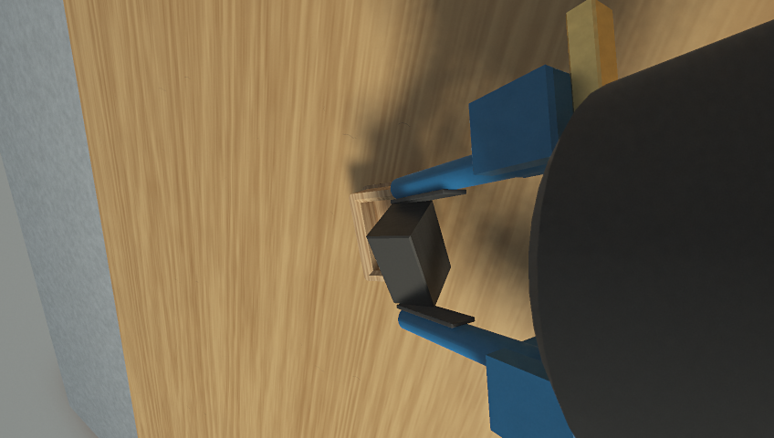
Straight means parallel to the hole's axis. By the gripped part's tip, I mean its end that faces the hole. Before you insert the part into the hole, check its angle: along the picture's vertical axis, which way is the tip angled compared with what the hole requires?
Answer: Up
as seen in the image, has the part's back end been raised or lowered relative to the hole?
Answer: it's been lowered.
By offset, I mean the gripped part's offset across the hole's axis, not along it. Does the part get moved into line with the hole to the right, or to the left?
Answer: left
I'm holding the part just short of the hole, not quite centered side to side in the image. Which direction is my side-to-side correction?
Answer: Leftward.
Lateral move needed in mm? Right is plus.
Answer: -23.7 mm
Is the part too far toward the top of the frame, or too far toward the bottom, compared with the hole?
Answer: Too far toward the top
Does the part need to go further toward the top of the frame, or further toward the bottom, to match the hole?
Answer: Further toward the bottom
